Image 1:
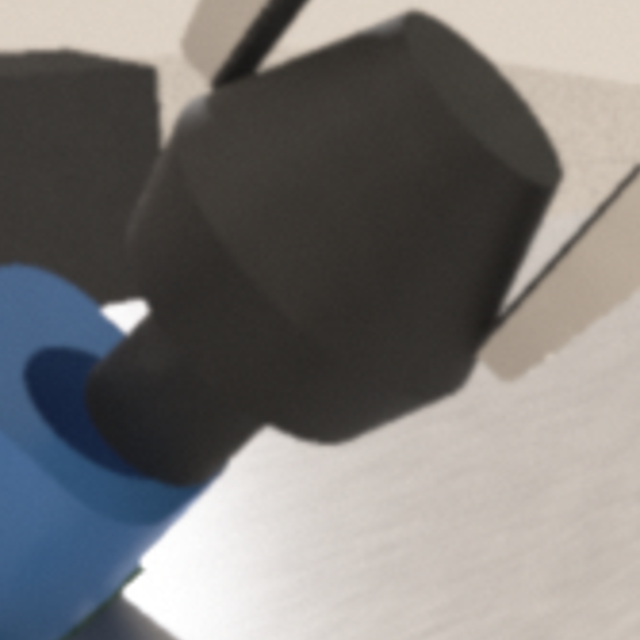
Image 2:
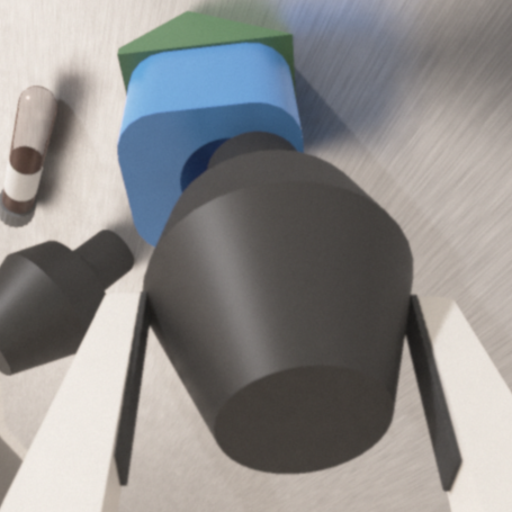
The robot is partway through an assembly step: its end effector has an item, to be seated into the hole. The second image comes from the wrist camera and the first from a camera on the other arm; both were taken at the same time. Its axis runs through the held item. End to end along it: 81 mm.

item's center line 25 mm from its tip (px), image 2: (265, 229)
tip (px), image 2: (254, 171)
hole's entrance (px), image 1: (104, 412)
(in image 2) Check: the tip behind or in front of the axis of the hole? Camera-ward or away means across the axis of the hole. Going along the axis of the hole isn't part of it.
in front
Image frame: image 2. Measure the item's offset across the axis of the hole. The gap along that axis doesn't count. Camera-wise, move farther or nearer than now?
Farther
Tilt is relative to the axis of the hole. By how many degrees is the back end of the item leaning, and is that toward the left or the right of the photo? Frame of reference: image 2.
4°, toward the right.
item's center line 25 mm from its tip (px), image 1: (243, 335)
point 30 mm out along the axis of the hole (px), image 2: (234, 255)
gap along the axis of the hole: 1 mm
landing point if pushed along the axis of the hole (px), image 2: (254, 168)
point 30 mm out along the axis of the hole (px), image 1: (210, 288)
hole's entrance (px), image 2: (232, 182)
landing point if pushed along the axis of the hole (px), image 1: (144, 432)
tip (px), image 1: (148, 428)
